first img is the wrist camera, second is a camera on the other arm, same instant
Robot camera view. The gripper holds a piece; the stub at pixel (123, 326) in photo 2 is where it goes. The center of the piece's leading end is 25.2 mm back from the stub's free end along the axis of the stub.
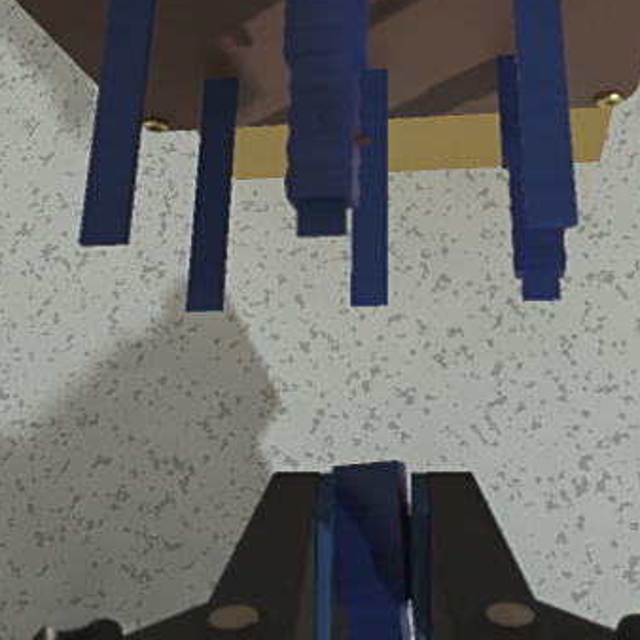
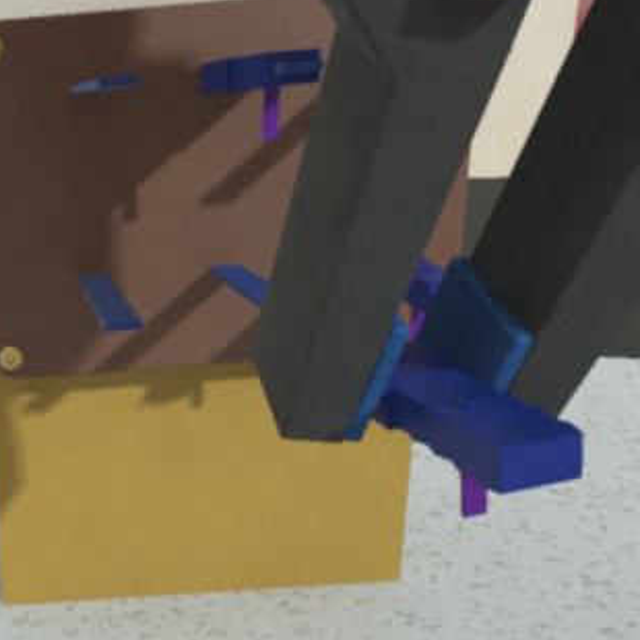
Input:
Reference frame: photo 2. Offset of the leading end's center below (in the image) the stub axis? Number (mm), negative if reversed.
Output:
-1.7
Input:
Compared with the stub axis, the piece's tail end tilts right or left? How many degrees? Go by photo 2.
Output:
right, 4 degrees
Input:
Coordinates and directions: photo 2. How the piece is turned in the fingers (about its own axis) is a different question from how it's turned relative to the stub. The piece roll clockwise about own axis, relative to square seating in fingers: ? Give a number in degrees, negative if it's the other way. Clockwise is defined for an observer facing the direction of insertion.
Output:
-16
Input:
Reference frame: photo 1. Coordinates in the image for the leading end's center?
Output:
[369, 463]
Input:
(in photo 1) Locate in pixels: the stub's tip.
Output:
[204, 311]
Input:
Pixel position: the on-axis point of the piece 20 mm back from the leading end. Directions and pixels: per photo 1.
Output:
[376, 603]
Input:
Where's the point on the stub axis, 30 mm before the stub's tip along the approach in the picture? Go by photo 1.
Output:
[190, 497]
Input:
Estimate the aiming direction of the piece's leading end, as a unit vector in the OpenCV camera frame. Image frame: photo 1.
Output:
[-0.07, -0.93, 0.35]
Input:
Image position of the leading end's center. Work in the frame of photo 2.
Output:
[353, 356]
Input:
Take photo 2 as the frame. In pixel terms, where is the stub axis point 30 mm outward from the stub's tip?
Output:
[156, 377]
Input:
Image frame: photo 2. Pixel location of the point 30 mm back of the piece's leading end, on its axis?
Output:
[480, 429]
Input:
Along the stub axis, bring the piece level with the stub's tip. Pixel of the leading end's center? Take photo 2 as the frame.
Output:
[293, 316]
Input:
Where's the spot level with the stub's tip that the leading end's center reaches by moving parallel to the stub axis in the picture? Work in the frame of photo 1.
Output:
[370, 306]
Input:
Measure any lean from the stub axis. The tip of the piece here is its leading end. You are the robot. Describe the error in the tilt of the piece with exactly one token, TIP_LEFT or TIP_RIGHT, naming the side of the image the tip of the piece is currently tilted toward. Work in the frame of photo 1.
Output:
TIP_LEFT
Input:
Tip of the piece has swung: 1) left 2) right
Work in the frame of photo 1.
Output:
1
